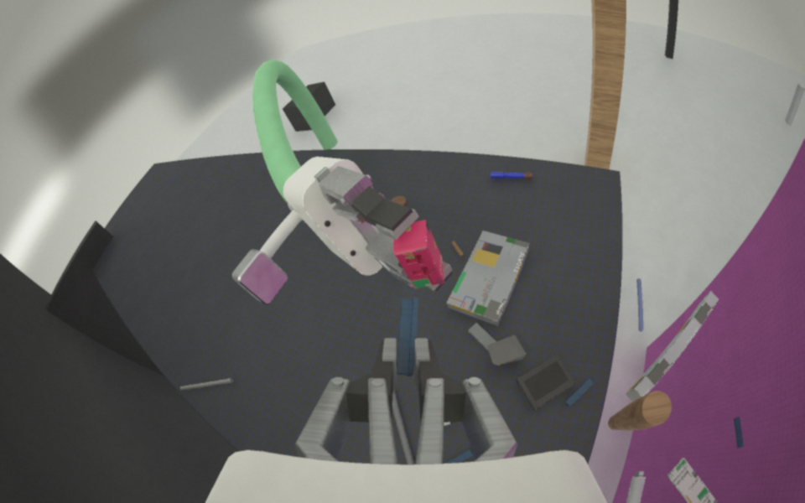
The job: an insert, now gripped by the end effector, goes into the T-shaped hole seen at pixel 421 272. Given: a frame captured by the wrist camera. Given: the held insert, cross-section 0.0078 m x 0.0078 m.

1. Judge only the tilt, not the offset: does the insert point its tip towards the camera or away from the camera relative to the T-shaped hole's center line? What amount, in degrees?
Towards, 1.5°
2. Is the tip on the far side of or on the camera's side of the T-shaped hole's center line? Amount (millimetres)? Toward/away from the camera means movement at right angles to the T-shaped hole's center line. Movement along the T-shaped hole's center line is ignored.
Camera's side, 5.3 mm
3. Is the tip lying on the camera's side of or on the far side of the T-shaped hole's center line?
Camera's side
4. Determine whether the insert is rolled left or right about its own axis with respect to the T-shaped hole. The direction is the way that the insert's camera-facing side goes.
Right
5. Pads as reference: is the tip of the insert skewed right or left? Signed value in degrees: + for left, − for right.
-3.8
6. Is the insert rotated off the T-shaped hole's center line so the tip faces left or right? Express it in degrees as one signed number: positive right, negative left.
3.8
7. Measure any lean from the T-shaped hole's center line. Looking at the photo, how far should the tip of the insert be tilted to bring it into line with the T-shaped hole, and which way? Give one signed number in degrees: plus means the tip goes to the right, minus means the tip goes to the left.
-3.8°
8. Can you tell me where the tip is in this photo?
(409, 299)
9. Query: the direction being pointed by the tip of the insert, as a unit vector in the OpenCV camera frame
[0.07, -0.82, 0.56]
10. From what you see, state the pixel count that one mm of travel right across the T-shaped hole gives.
1.8
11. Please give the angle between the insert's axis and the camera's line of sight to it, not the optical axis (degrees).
64.3°
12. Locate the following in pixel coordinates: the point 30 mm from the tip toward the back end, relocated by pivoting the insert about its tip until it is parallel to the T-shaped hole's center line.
(409, 355)
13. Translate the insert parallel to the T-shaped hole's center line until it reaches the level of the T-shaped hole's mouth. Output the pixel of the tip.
(409, 267)
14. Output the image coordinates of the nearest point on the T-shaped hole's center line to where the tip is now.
(421, 304)
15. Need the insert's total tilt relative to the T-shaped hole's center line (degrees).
4.1°
